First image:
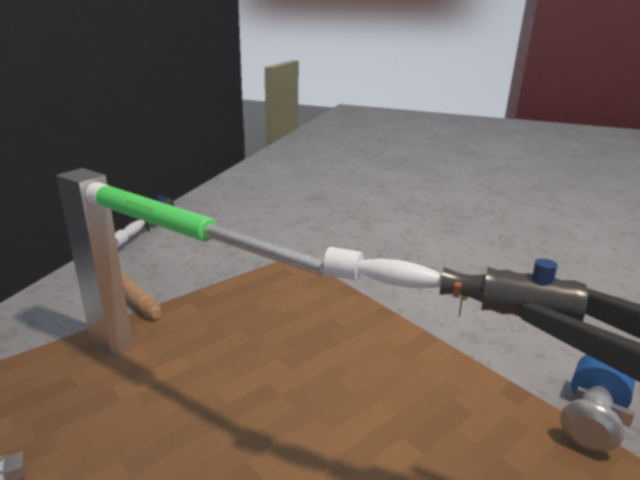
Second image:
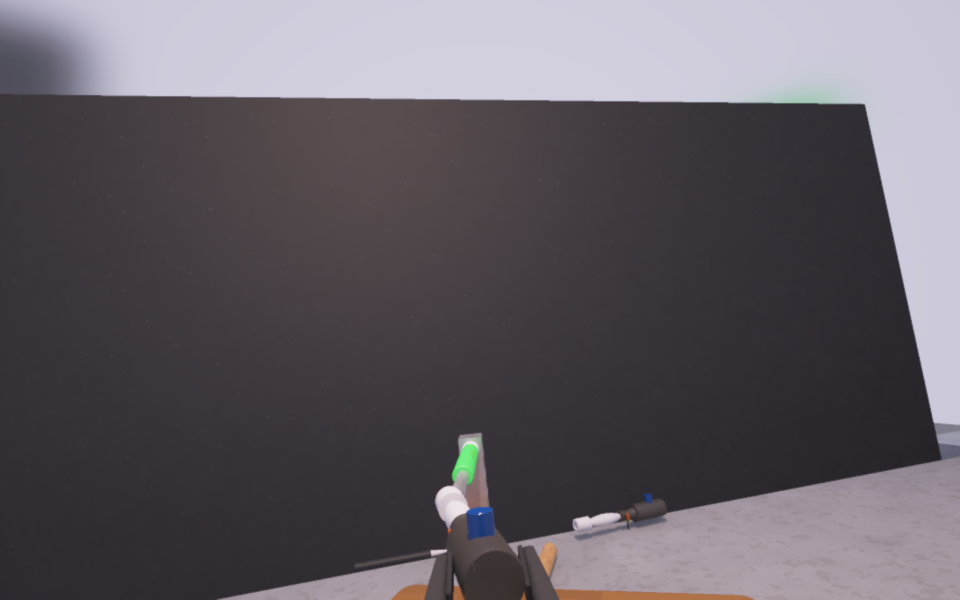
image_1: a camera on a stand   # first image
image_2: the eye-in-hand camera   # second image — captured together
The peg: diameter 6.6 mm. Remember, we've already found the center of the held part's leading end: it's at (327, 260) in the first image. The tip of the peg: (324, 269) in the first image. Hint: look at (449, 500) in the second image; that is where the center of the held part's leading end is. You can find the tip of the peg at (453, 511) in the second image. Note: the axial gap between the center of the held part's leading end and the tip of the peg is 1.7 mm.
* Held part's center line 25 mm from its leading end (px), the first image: (389, 271)
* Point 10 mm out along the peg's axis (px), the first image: (346, 276)
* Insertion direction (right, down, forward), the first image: [-0.84, -0.25, 0.48]
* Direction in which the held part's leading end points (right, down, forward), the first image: [-0.94, -0.15, 0.32]
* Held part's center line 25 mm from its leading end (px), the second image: (457, 515)
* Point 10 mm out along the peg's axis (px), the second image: (450, 518)
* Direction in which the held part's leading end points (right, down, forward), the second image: [-0.18, 0.17, 0.97]
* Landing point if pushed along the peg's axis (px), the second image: (449, 499)
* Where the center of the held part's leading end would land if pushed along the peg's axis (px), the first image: (323, 259)

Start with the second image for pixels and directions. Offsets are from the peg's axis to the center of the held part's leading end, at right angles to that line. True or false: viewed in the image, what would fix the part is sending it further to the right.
True

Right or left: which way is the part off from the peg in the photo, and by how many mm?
Left, 2.7 mm

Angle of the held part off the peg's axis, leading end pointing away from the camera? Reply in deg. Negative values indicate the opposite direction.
6

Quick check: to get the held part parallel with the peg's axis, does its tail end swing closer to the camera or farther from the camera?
Farther

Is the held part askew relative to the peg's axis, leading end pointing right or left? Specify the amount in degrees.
11° left

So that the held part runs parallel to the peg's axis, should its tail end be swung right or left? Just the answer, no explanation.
Left

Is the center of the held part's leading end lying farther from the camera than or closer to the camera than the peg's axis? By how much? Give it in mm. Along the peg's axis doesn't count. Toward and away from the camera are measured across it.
3.9 mm closer

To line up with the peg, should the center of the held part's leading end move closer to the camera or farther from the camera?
Farther

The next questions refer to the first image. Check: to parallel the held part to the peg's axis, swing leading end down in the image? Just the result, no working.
No

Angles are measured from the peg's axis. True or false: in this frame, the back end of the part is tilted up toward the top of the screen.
True

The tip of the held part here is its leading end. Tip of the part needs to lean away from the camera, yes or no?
Yes

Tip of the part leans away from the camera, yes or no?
No

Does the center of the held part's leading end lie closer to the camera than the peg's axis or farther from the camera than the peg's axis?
Closer

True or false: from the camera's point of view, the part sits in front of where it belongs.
True
